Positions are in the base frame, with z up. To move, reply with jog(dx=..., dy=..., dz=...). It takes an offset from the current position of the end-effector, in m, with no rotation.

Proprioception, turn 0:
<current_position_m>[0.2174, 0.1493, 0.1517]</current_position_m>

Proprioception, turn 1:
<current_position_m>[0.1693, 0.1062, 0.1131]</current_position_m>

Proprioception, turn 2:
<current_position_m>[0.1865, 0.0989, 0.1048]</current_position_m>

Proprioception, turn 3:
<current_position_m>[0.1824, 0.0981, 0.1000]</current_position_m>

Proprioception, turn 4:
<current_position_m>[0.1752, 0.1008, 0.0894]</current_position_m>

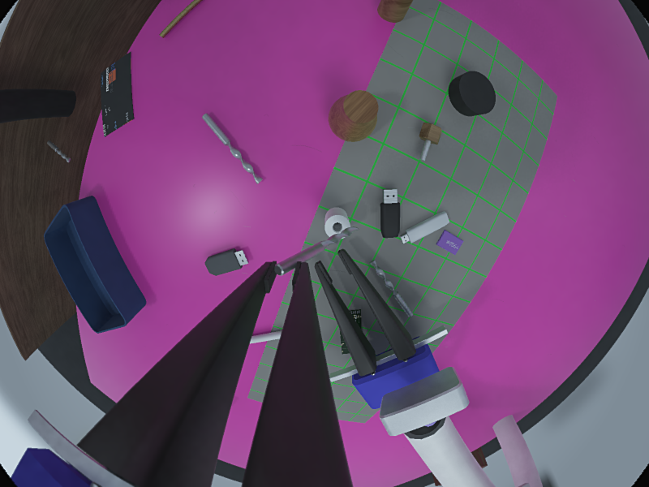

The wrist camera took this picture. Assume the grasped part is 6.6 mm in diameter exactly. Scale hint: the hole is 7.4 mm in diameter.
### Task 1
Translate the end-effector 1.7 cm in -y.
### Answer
jog(dx=0.0000, dy=-0.0170, dz=0.0000)
